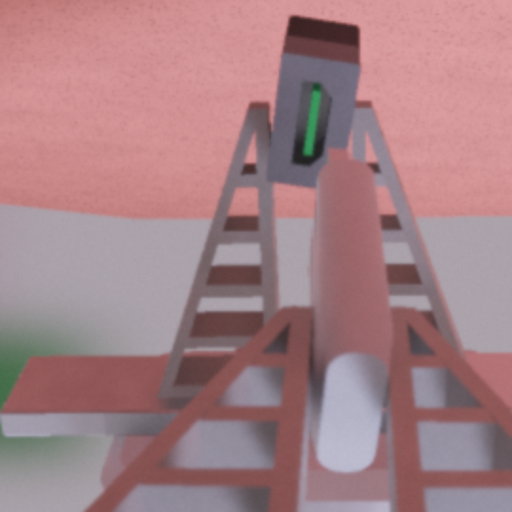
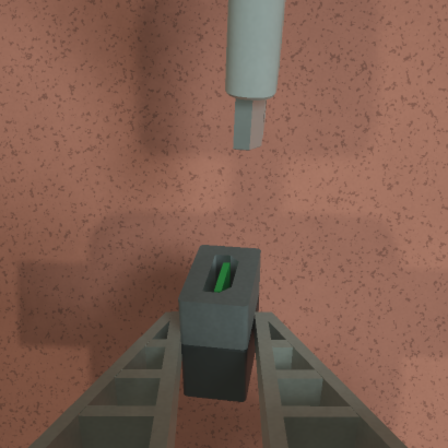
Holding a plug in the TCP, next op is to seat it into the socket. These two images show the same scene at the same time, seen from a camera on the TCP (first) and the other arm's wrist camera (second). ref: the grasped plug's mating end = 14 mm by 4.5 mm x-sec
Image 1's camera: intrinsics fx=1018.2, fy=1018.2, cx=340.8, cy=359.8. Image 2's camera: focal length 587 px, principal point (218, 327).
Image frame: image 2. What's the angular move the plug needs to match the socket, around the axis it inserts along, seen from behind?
3 degrees clockwise

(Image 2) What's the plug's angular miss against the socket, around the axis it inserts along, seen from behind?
3 degrees counterclockwise

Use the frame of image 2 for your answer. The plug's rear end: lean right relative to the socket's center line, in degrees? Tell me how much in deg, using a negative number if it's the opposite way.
2

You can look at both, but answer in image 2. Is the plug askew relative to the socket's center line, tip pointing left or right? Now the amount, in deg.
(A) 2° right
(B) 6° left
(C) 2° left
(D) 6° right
C

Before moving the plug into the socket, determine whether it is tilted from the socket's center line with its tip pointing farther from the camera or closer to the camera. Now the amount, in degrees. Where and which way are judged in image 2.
4° farther
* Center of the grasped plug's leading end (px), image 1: (339, 192)
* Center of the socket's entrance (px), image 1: (312, 125)
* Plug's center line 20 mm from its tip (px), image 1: (343, 266)
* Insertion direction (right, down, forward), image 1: [0.01, -0.55, 0.83]
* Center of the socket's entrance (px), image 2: (222, 272)
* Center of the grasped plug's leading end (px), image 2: (249, 134)
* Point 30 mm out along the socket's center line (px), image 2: (221, 118)
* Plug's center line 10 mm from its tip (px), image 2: (253, 73)
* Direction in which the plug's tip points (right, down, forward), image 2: [-0.03, 0.77, 0.64]
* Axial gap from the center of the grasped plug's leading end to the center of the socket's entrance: 27.2 mm
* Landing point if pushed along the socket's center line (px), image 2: (246, 272)
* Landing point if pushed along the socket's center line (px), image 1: (341, 125)

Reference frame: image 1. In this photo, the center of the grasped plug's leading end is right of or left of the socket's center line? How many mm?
4.9 mm right
